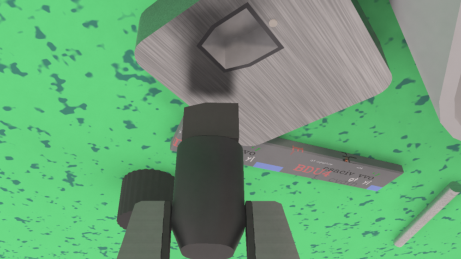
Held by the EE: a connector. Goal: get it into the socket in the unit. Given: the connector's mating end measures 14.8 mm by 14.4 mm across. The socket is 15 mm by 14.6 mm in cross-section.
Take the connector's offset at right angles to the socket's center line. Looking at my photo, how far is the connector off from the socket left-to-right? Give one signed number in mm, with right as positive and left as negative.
-8 mm

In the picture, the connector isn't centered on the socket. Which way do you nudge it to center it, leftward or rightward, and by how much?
Rightward, 8 mm

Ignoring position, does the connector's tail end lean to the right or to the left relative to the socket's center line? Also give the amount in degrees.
left, 1°

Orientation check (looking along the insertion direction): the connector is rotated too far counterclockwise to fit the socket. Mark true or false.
False

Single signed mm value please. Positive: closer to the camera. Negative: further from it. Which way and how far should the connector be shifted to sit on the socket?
21

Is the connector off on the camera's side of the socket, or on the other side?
the other side
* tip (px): (210, 118)
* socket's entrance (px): (237, 43)
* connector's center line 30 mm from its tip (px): (208, 215)
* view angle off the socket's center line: 41°
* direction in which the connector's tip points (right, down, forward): [0.02, -0.84, 0.55]
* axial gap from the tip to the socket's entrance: 7 mm
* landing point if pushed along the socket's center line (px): (210, 99)
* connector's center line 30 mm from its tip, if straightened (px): (211, 214)
